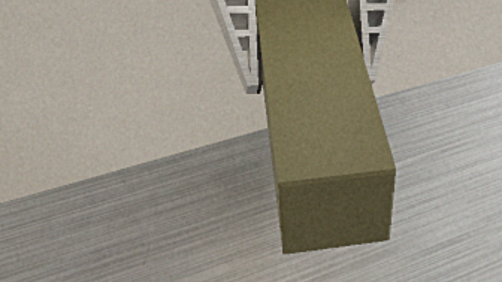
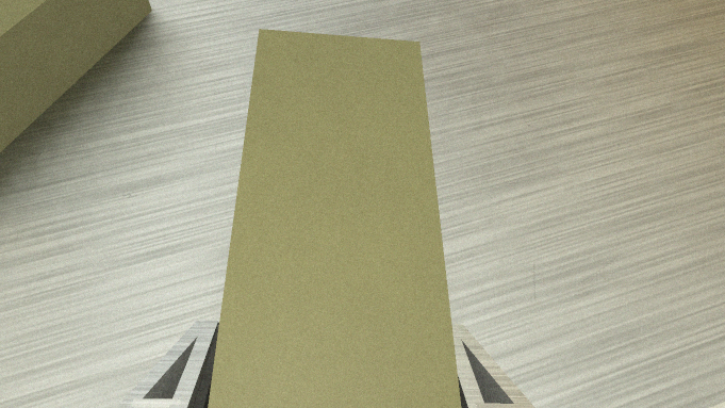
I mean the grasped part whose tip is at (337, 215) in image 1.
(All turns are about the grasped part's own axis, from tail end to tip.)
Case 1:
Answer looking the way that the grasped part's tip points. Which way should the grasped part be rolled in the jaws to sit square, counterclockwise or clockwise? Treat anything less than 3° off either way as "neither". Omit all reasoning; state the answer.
counterclockwise
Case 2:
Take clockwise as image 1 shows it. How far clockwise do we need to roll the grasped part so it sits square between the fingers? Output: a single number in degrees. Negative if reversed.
+4.9
